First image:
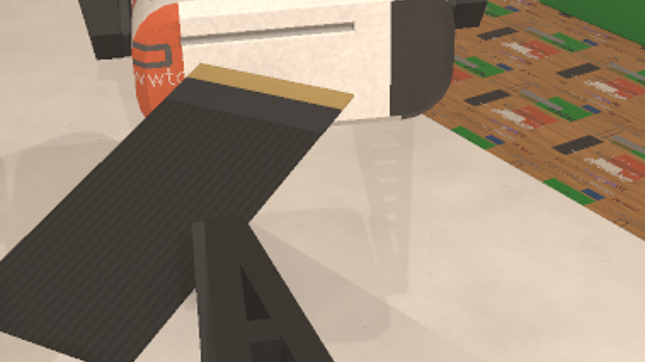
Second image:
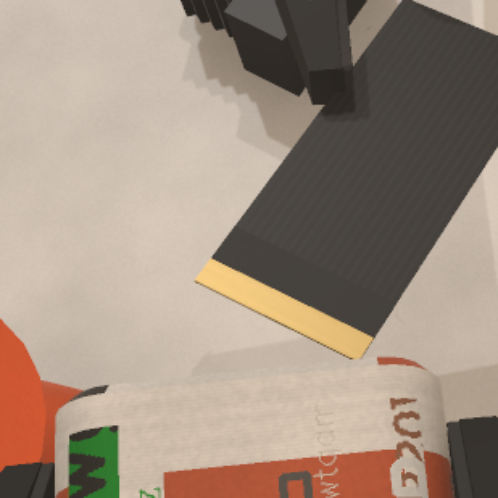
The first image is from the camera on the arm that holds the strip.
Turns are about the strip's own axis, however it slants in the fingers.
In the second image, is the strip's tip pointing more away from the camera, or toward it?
Toward
